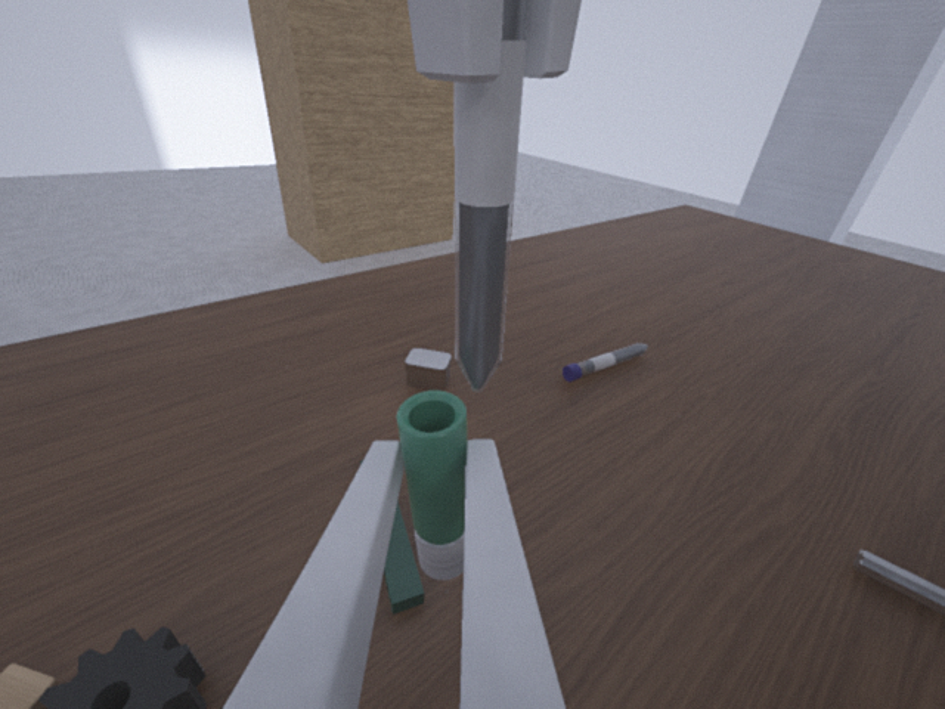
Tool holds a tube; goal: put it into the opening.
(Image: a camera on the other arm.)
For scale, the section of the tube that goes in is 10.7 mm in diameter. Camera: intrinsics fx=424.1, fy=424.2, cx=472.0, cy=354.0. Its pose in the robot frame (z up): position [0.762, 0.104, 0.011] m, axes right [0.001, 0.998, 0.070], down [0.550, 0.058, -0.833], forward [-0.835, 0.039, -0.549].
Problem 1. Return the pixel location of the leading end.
(477, 388)

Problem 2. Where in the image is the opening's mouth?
(431, 411)

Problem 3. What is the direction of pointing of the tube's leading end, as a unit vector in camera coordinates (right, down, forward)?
[-0.02, 0.80, 0.60]

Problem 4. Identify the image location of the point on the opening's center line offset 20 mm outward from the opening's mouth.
(425, 341)

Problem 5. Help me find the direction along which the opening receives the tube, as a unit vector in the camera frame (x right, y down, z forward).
[0.02, 0.83, 0.56]

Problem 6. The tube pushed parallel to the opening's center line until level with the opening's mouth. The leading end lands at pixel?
(477, 398)

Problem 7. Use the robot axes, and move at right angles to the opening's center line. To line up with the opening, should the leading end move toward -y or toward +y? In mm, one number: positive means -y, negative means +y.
11.1

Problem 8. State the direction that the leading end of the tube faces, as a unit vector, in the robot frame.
[-0.06, 0.05, -1.00]

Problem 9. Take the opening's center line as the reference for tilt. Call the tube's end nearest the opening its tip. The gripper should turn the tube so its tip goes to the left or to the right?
So the tip goes to the right.

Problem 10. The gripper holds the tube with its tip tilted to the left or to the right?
The tip is tilted to the left.

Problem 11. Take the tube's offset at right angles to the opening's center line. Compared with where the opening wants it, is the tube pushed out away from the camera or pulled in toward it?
Pushed out

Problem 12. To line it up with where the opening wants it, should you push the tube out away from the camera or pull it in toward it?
Pull in

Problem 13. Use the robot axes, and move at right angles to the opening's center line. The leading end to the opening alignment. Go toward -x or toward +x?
+x

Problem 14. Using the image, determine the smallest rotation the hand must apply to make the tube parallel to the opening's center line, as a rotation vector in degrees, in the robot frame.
[2, -2, 0]

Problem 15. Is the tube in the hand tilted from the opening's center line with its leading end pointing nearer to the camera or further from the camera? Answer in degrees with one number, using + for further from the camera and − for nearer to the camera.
2

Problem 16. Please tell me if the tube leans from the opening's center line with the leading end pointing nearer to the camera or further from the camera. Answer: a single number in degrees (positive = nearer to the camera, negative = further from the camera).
-2
